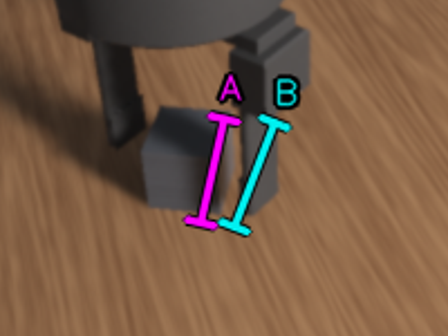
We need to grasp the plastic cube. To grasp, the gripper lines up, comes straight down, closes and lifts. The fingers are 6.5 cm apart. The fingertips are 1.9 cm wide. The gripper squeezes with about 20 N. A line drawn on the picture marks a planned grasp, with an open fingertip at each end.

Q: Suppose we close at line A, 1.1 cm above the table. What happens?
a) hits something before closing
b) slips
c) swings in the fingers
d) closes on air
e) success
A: e
